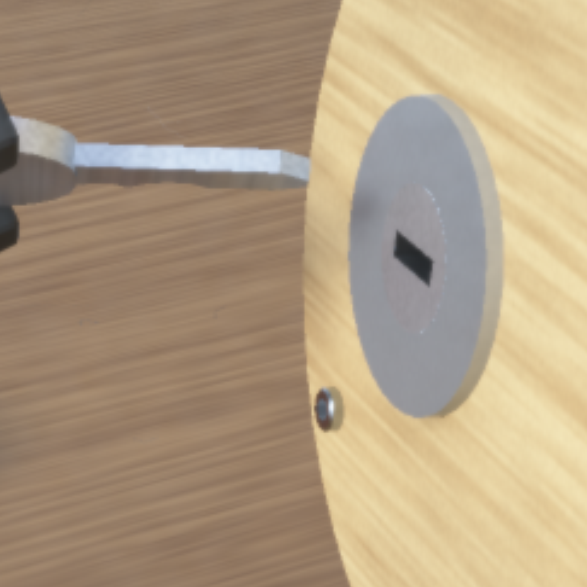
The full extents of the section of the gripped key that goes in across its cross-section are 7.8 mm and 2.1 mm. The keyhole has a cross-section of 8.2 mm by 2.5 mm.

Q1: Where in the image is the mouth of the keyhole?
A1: (413, 258)
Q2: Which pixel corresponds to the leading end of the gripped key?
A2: (308, 172)
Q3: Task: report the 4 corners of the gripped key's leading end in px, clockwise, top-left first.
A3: (310, 158), (309, 180), (306, 187), (307, 164)
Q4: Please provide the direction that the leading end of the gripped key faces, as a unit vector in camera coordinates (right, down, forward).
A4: [0.99, 0.06, -0.11]
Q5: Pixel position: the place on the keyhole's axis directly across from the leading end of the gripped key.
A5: (318, 264)
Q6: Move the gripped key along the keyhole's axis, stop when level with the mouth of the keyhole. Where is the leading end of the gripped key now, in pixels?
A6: (403, 167)
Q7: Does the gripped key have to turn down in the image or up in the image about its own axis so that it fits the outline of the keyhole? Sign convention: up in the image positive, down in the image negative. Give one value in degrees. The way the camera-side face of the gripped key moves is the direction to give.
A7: -33
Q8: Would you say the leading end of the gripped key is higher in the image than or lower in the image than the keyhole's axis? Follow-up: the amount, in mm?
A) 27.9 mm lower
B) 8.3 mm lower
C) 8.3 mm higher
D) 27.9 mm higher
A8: C
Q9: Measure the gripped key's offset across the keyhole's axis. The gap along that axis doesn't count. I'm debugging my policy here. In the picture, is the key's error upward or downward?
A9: Upward
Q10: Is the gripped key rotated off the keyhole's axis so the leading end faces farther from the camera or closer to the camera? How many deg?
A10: 17° closer
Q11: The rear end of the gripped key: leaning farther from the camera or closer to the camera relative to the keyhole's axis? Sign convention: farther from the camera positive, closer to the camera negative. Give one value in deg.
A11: +17
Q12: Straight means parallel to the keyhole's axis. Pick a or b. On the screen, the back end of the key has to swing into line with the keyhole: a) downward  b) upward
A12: a
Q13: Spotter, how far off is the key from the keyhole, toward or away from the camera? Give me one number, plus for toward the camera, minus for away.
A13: -1.9 mm
